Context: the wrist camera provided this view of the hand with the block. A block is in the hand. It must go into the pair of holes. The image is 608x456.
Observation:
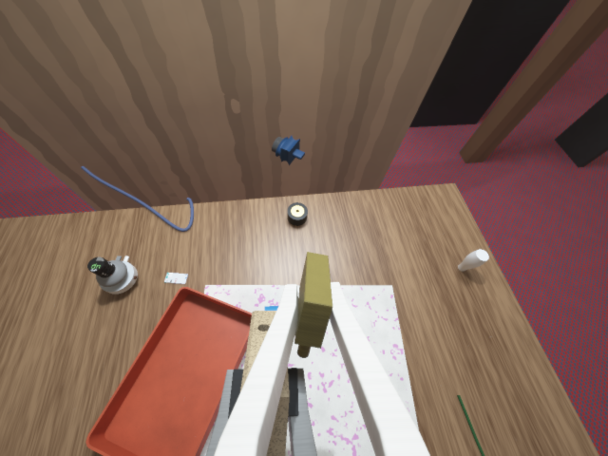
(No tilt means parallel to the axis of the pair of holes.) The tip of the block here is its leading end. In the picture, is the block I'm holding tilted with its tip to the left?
Yes
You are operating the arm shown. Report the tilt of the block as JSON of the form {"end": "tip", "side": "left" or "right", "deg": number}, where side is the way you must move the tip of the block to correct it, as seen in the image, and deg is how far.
{"end": "tip", "side": "right", "deg": 6}
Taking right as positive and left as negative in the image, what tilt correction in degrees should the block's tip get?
6°
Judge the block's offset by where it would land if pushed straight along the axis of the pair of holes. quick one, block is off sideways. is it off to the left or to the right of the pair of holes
to the right
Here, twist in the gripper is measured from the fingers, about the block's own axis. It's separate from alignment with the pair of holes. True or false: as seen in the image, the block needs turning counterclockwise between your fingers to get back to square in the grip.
True
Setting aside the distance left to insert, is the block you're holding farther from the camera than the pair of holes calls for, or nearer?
Farther
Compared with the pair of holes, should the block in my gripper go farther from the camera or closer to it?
It should go closer to the camera.
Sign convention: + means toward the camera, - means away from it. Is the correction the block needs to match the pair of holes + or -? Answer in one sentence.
The correction is +.
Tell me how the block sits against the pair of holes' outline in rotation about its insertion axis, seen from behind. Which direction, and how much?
Clockwise, 7 degrees
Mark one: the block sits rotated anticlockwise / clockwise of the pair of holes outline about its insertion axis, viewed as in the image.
clockwise
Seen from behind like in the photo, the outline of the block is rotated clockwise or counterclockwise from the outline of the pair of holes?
clockwise
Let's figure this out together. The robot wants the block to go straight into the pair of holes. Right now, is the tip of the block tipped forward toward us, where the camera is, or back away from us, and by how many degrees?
Back away from us, 9 degrees.
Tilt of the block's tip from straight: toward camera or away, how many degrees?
Away, 9°
